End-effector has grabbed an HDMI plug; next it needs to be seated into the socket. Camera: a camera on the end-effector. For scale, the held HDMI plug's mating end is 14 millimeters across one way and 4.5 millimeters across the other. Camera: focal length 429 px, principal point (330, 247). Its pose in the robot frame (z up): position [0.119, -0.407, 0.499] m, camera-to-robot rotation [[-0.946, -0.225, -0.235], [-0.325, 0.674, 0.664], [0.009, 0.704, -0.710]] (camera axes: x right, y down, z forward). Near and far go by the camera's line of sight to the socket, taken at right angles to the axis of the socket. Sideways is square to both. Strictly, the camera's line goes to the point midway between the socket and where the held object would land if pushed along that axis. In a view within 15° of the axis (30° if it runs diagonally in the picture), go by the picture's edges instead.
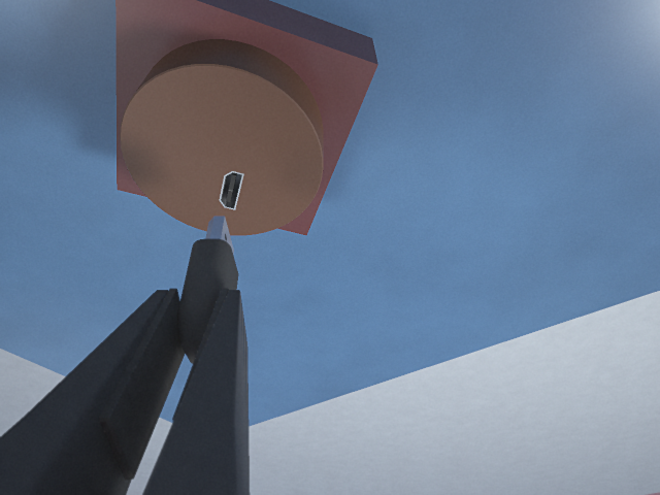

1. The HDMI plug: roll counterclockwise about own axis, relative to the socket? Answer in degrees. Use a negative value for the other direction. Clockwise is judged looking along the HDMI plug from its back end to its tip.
19

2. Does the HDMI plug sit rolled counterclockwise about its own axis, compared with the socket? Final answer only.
Yes

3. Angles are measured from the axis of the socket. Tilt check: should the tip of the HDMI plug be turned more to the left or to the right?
right

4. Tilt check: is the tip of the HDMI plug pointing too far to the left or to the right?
left

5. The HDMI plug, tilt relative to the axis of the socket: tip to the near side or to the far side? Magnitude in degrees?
5 degrees to the near side

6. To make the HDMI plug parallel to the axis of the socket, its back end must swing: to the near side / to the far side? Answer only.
Near side

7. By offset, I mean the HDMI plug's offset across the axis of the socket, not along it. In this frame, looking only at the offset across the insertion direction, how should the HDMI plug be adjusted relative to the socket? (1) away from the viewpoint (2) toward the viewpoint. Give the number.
1

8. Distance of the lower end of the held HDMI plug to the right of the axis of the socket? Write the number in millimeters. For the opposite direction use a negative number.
0.4

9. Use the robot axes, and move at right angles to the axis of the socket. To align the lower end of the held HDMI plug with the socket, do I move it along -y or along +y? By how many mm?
4.9 mm +y

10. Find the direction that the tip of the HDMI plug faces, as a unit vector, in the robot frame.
[0.06, -0.08, -1.00]

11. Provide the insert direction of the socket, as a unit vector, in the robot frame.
[0.00, 0.00, -1.00]
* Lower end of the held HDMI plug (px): (221, 233)
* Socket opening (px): (230, 190)
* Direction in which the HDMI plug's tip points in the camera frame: [-0.03, -0.77, 0.64]
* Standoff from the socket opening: 25.0 mm
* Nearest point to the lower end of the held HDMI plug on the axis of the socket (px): (216, 245)
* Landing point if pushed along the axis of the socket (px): (235, 178)
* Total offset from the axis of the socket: 5.0 mm
